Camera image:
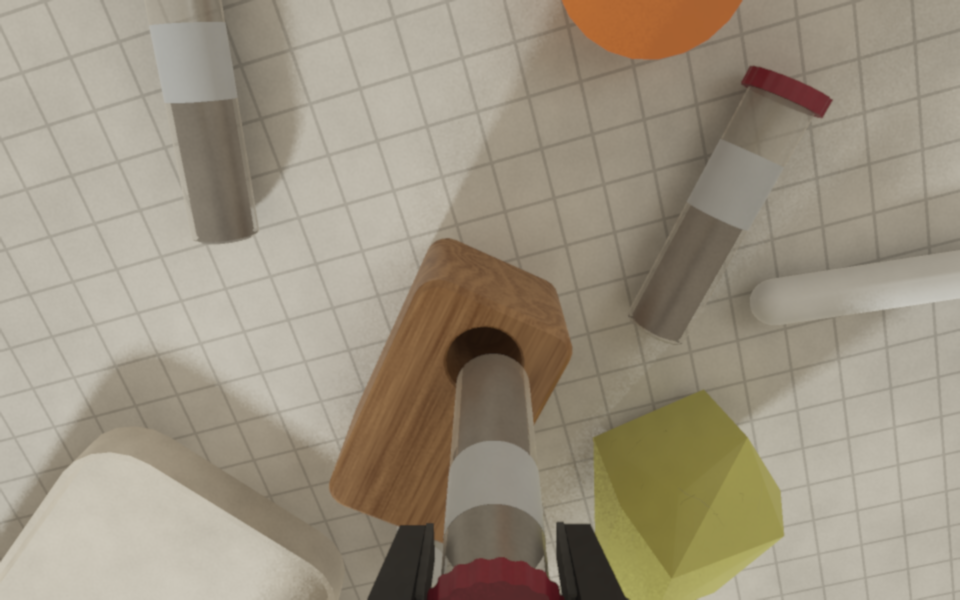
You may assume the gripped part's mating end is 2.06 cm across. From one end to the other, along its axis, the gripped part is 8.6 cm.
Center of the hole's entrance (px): (483, 362)
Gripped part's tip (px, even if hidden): (492, 384)
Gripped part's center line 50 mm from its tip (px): (494, 500)
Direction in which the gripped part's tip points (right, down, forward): [0.01, -0.40, 0.92]
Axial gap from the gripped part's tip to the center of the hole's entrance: 4.0 mm
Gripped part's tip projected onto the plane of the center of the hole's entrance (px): (492, 378)
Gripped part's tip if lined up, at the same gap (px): (483, 368)
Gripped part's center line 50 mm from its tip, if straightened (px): (494, 488)
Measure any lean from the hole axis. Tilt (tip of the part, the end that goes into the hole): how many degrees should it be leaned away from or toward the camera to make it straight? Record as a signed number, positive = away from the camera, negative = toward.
4°
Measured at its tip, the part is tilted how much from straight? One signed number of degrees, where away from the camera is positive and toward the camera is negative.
-4°
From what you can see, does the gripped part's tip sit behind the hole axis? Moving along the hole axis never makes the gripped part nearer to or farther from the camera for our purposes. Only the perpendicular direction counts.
Yes
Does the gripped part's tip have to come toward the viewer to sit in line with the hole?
Yes
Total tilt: 4°
